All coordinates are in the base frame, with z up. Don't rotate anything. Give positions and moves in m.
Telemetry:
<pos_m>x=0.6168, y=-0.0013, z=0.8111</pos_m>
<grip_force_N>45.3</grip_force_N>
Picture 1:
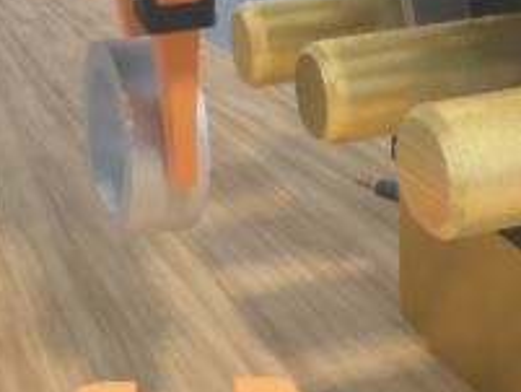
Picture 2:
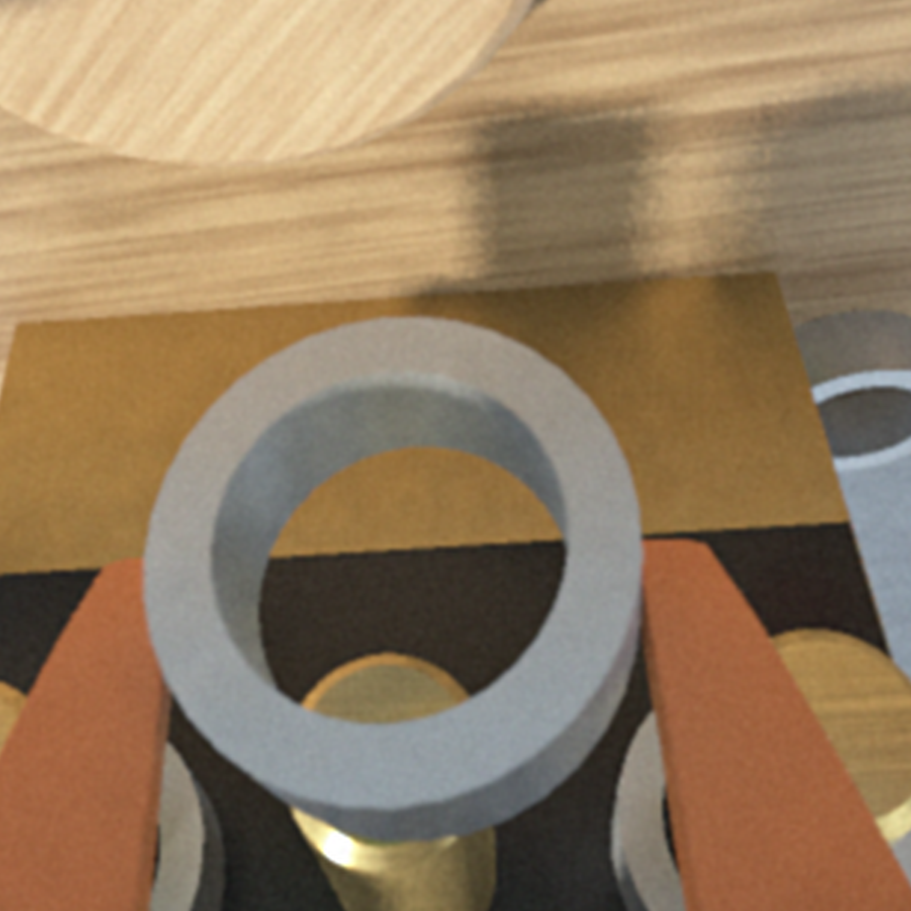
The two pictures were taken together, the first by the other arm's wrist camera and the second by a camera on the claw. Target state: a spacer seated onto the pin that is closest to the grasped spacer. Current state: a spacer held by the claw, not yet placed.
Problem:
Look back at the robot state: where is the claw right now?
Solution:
x=0.6168, y=-0.0013, z=0.8111
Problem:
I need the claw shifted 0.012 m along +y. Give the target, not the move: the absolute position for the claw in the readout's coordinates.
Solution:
x=0.6168, y=0.0107, z=0.8111
